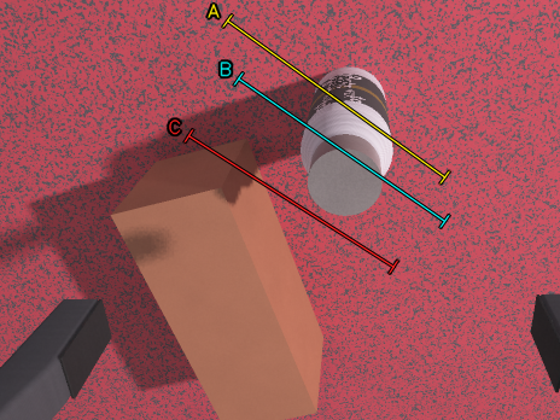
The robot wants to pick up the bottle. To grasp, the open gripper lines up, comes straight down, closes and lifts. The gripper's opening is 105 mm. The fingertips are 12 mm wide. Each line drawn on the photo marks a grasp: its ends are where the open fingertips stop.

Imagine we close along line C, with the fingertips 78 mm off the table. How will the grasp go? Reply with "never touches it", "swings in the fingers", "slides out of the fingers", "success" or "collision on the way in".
never touches it
